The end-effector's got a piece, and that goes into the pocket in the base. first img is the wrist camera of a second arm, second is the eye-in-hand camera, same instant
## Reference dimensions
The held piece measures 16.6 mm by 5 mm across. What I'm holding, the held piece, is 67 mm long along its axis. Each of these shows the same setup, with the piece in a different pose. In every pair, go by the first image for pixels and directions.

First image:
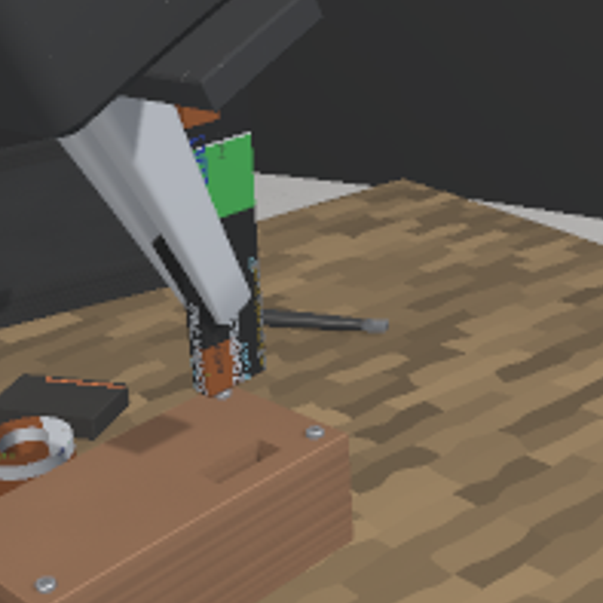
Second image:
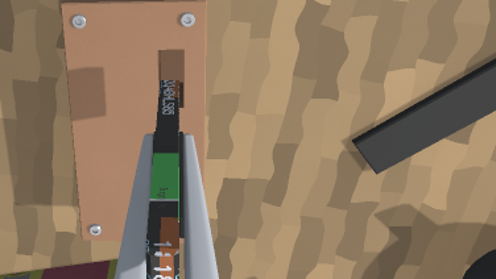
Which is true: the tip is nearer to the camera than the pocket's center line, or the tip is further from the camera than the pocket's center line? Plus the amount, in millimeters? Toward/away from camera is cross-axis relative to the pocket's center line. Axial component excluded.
0.0 mm
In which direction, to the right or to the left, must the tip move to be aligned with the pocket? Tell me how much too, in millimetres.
0.0 mm
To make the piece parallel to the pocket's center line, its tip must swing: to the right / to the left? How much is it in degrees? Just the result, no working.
0 deg
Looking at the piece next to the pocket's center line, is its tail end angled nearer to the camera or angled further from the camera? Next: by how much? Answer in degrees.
0 deg
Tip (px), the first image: [231, 382]

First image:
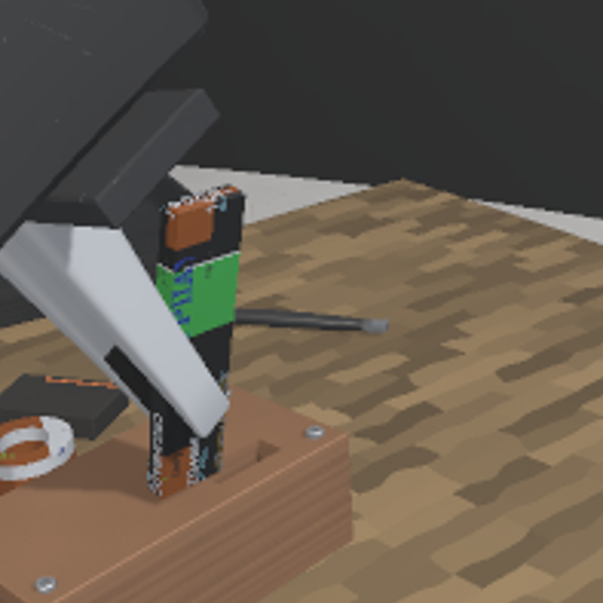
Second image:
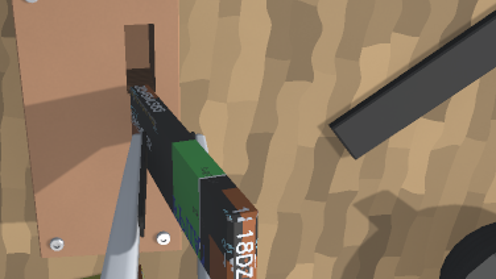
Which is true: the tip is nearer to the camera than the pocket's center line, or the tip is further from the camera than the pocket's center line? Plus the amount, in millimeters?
8.7 mm nearer
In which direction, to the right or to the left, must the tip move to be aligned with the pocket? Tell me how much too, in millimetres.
12.5 mm right
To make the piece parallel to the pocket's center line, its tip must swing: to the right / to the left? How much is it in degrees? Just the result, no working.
9 deg right
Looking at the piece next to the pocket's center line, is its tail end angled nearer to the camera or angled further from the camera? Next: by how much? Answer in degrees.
6 deg nearer
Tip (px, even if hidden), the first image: [185, 482]
